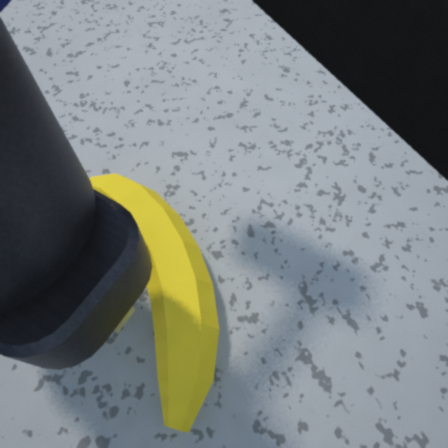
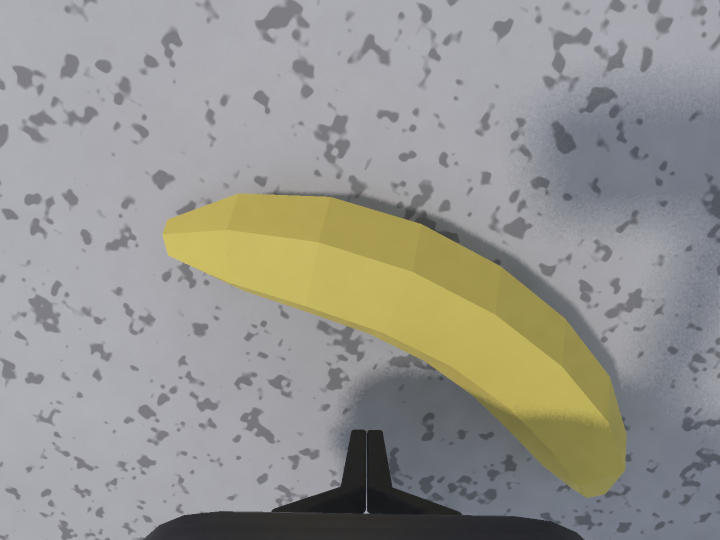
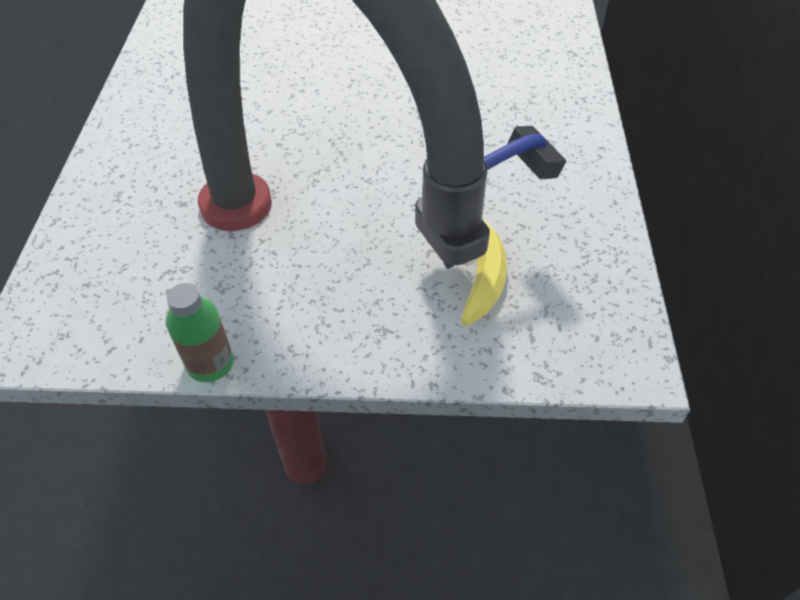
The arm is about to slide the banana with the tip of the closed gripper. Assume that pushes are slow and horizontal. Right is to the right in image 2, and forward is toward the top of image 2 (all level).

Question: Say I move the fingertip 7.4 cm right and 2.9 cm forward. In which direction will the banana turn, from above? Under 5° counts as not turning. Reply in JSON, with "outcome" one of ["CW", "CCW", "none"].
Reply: {"outcome": "CCW"}
